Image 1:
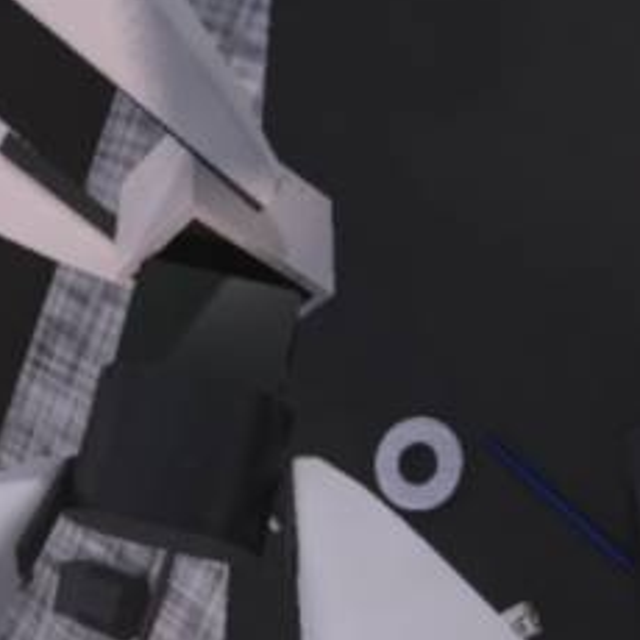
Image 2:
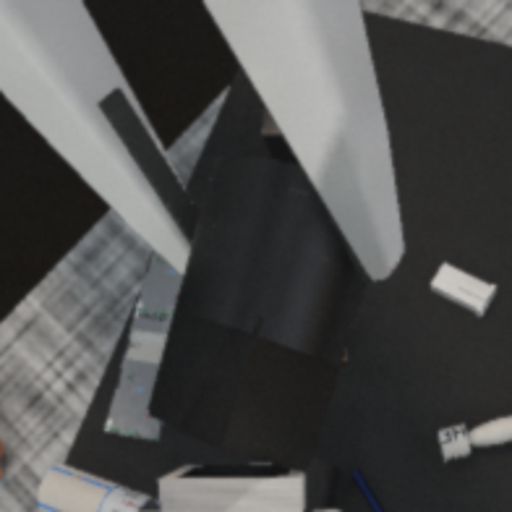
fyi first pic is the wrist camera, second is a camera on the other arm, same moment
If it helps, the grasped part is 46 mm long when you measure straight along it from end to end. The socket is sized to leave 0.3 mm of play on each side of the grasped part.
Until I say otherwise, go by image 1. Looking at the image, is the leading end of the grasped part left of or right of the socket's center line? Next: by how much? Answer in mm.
0.0 mm
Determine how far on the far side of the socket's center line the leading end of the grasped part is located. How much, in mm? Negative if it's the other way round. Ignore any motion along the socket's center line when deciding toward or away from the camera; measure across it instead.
-2.8
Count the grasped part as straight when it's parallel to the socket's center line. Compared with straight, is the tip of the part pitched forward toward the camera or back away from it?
The tip is pitched forward toward the camera.
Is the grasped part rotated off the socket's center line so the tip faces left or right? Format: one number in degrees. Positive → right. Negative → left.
+12
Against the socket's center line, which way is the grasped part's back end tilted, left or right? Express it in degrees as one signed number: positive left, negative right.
+12
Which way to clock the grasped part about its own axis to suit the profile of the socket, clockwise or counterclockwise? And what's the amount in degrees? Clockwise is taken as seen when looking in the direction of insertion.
38° clockwise
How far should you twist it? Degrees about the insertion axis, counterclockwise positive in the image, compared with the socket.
-38
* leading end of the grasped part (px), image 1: [223, 298]
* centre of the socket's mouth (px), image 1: [224, 286]
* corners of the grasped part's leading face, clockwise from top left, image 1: [146, 256], [298, 292], [292, 335], [156, 304]
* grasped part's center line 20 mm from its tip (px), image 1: [197, 400]
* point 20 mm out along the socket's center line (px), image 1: [220, 374]
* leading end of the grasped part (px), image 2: [224, 443]
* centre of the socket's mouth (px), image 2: [238, 470]
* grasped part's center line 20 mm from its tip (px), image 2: [255, 337]
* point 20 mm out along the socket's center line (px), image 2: [233, 361]
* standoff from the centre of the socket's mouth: 5.2 mm
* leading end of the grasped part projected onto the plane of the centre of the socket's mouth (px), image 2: [226, 471]
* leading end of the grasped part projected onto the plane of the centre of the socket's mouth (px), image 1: [224, 276]
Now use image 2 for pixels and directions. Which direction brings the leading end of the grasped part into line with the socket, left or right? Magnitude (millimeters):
2.4 mm right
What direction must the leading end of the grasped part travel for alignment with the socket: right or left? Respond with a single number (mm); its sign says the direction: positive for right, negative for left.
+2.4
